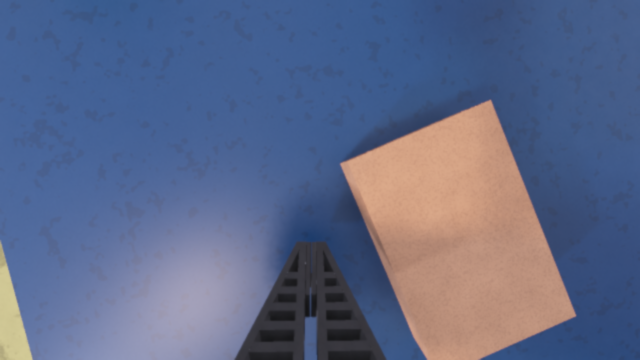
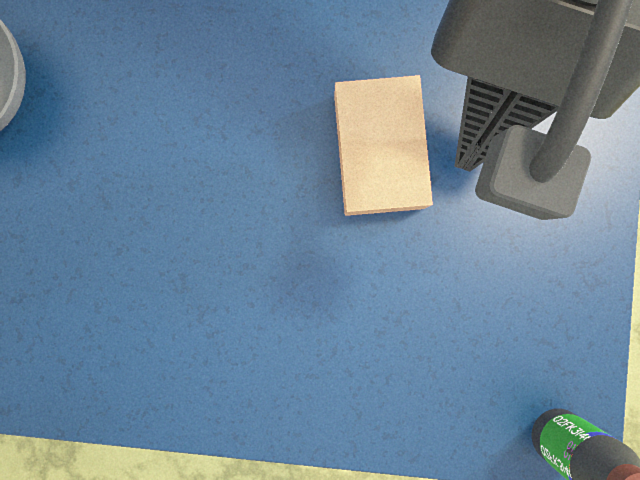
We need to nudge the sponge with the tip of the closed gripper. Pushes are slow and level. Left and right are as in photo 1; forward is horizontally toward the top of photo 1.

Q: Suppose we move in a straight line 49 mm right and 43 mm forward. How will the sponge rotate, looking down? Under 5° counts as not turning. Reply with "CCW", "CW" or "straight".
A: CW

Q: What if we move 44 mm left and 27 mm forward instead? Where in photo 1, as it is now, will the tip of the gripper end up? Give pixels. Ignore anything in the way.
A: (221, 199)
